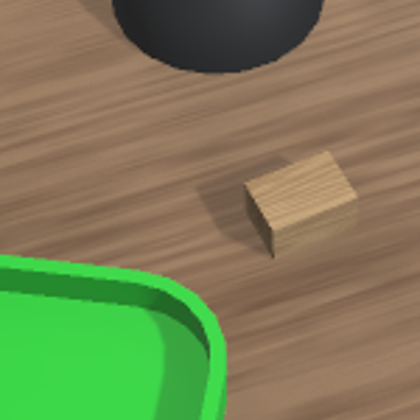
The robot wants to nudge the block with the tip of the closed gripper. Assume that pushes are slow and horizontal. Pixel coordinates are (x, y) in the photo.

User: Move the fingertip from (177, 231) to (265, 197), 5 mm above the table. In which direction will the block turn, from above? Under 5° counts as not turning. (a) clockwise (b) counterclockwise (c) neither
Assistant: a
